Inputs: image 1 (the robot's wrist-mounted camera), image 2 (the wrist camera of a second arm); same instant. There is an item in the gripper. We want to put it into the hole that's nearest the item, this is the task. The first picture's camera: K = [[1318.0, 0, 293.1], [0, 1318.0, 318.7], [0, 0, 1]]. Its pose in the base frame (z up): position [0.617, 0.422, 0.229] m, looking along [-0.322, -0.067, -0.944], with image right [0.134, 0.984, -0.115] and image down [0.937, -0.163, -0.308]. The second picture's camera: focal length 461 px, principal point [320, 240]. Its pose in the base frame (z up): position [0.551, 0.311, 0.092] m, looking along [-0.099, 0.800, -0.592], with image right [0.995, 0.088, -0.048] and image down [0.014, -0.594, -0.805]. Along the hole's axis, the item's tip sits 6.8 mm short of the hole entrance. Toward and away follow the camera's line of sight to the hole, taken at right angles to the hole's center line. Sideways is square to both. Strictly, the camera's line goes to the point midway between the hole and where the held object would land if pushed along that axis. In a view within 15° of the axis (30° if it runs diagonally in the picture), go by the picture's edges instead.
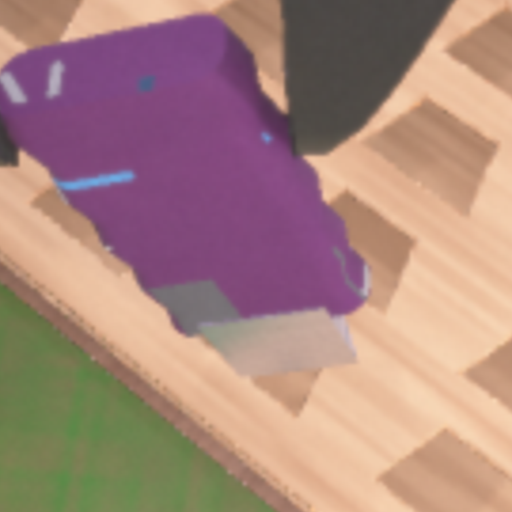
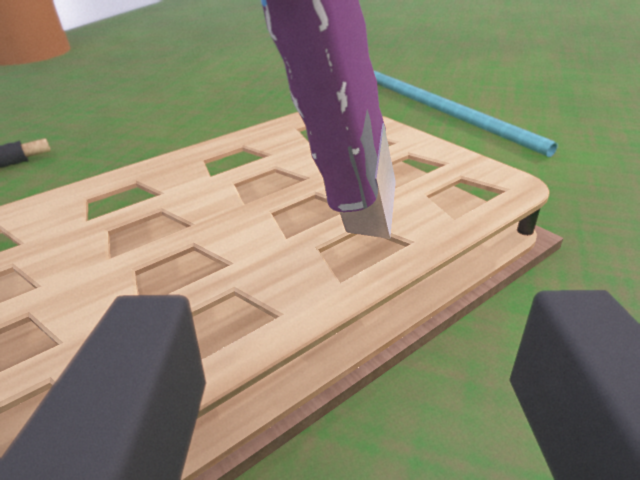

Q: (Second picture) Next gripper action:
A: Tilt the item's top 12° to the right and 11° further from the camera, pivoting on its leading end. Turn it 41° clockwise, as seen from its top. Shift the item 0.0030 m to the left and 0.0056 m nearer to the camera. Then slide it straight in.

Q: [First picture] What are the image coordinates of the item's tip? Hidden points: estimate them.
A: [300, 341]

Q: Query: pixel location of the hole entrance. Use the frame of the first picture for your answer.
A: [269, 341]

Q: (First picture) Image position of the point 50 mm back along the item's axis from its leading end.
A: [180, 169]

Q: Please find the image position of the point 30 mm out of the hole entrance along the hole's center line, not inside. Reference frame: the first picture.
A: [242, 281]

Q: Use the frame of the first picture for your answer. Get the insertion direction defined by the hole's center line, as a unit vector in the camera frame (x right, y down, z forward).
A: [0.12, 0.31, 0.94]

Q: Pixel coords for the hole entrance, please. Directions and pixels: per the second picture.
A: [358, 247]

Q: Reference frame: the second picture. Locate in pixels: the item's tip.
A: [371, 212]

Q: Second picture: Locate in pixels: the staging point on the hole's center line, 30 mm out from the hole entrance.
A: [359, 134]

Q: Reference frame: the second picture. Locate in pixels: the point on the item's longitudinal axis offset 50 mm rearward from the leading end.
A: [318, 7]

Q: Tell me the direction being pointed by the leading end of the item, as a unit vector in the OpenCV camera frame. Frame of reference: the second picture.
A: [0.26, 0.67, 0.69]

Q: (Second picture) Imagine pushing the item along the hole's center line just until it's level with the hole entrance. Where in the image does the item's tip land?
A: [371, 234]

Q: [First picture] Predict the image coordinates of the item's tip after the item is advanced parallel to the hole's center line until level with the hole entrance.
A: [305, 353]

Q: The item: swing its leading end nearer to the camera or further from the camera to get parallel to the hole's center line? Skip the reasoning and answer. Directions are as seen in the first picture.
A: Further

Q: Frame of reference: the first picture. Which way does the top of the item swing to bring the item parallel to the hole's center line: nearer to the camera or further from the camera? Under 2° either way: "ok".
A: Nearer
